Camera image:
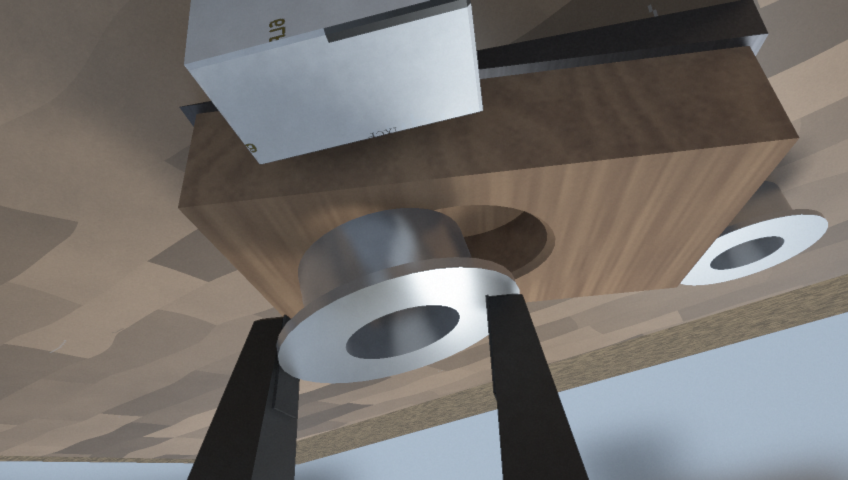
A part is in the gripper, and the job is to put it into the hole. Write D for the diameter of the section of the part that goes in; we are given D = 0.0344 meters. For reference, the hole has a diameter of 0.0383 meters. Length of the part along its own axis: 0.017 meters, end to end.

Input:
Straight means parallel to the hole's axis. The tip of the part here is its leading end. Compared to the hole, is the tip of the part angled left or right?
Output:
Left.
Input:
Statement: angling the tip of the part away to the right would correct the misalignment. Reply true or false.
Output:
true
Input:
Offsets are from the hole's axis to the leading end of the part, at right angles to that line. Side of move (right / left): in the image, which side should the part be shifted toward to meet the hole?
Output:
Right
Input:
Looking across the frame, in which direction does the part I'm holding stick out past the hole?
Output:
To the left.
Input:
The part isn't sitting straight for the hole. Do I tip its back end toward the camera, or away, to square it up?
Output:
Away
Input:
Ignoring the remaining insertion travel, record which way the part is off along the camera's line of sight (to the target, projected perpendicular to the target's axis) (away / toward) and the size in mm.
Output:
Toward, 8.4 mm
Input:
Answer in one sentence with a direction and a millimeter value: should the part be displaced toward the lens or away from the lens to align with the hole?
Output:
It should be displaced 8.4 mm away from the lens.
